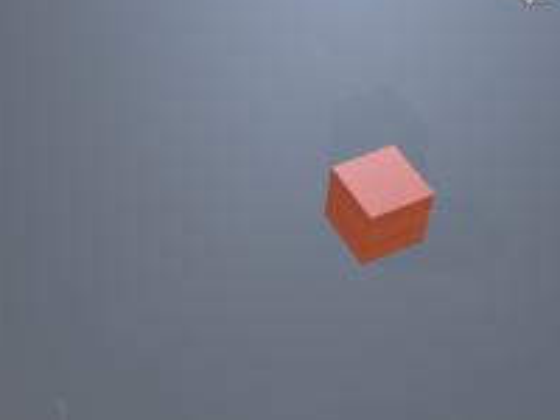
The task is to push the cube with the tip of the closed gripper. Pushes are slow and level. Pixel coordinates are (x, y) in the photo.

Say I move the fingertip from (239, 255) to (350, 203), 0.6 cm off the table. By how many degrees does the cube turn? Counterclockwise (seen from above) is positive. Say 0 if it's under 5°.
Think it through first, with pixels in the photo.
In the photo, it goes mostly right.
The center of mass is at (377, 204). Projected to the push's height, it's at (375, 216).
The push's line passes above the center of mass.
Pushing right, above the center of mass, turns it clockwise.
Answer: -39
